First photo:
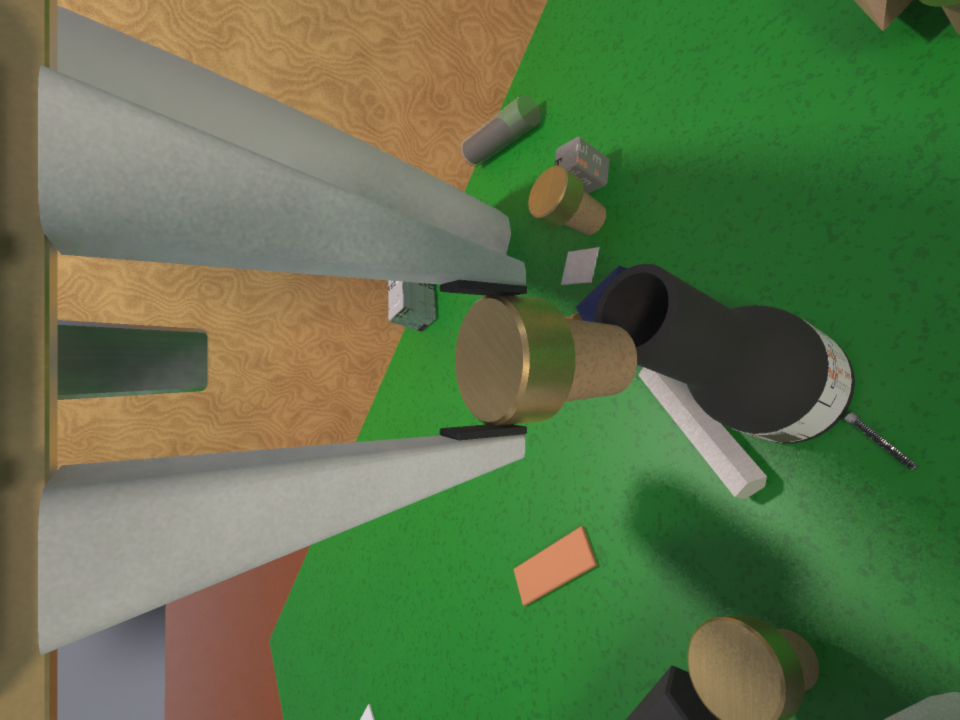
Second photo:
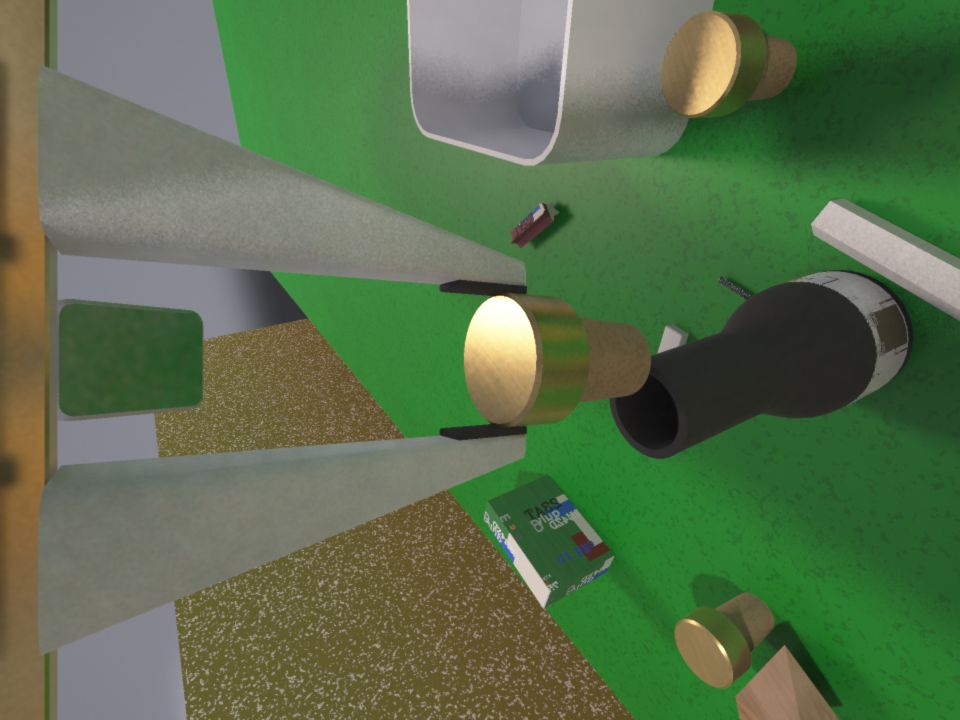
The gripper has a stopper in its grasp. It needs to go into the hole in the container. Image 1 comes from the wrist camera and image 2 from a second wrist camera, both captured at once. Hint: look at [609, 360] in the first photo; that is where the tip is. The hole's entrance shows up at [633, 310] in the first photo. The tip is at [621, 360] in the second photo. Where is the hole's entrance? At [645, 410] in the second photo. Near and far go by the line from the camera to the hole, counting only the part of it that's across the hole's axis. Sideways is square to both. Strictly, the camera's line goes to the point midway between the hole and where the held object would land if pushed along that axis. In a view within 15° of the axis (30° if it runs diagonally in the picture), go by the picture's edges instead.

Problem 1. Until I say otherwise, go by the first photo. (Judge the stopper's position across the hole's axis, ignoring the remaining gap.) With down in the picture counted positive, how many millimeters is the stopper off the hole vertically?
15.8 mm
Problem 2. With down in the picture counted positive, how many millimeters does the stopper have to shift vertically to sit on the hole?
-15.8 mm
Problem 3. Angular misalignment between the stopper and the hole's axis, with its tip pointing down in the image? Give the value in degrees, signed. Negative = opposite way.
-14
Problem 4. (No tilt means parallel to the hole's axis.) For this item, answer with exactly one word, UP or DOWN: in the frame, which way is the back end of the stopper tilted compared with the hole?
DOWN
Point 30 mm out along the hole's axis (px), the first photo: [563, 276]
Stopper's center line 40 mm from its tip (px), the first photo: [493, 360]
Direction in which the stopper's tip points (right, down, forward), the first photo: [0.84, 0.00, 0.54]
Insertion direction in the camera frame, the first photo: [0.77, 0.24, 0.59]
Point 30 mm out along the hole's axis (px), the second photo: [564, 443]
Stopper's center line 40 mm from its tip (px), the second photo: [504, 360]
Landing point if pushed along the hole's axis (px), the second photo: [636, 355]
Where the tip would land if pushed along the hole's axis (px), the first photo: [622, 364]
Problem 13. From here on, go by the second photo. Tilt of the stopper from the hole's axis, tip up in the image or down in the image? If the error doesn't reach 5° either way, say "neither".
Down
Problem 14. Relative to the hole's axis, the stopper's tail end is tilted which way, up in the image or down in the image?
Up
